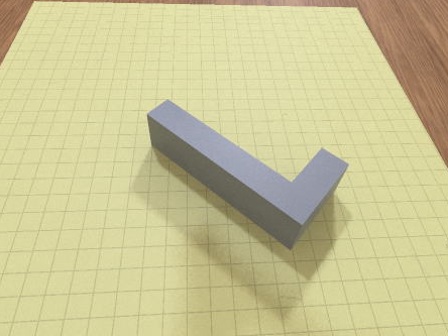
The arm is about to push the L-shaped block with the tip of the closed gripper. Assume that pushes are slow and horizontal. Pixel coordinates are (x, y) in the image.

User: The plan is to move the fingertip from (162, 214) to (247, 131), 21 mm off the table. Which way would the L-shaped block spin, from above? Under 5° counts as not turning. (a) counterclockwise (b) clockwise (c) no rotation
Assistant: b
